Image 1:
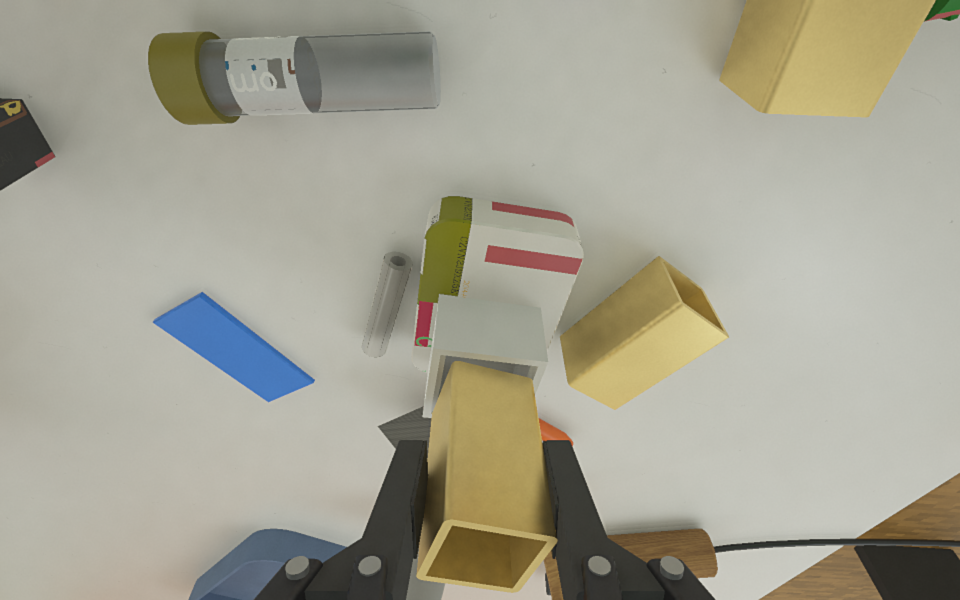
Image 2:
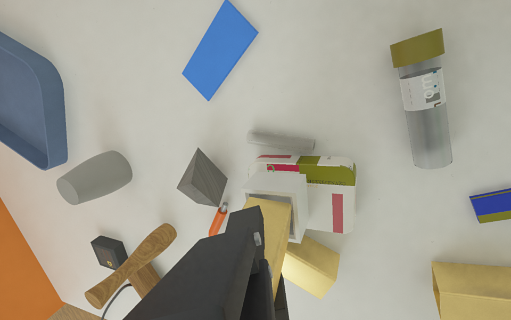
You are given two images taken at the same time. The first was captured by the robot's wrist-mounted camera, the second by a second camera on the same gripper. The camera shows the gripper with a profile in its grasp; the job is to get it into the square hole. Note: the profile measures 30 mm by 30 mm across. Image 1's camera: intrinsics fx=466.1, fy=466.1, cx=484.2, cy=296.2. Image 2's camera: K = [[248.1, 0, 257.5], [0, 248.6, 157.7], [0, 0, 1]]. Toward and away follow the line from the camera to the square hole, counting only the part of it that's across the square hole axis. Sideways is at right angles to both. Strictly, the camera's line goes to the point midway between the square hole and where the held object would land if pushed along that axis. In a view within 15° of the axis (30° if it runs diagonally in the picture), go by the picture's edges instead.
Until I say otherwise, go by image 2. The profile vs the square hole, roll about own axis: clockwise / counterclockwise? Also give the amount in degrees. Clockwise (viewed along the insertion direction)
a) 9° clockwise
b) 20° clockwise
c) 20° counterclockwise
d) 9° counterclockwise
a
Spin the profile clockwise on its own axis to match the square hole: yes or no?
No
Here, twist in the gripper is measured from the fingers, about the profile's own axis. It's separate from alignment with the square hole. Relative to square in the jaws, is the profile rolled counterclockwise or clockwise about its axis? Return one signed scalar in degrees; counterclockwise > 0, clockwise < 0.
-19
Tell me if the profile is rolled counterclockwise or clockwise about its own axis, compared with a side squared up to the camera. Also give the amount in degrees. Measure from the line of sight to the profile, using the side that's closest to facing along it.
Counterclockwise, 15°
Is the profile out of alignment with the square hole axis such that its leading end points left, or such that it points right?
Left
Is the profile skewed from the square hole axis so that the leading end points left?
Yes
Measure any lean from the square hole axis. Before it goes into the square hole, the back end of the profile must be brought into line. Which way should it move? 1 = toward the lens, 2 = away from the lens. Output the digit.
2
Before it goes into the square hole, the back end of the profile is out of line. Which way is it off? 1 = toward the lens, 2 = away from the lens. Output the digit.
1
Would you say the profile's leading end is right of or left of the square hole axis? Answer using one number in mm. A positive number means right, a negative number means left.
-0.1
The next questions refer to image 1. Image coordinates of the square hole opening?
(481, 391)
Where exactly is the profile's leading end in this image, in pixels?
(481, 398)
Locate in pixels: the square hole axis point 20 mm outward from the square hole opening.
(481, 439)
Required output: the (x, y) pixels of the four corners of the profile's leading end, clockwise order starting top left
(453, 359), (534, 379), (505, 433), (430, 417)
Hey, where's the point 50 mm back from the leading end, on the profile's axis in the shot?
(484, 532)
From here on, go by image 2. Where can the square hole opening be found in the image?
(270, 215)
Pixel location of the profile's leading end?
(268, 218)
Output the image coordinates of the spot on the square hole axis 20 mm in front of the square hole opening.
(259, 234)
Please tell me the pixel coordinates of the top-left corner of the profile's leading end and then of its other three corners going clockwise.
(247, 196), (291, 203), (288, 240), (247, 231)
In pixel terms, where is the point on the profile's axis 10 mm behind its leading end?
(265, 227)
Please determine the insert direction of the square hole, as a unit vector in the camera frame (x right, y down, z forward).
[0.39, -0.38, 0.84]
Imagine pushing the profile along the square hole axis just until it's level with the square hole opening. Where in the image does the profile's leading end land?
(270, 215)
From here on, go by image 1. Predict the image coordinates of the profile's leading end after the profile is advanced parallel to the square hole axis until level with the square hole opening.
(481, 391)
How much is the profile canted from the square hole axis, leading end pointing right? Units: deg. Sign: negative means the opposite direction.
-1
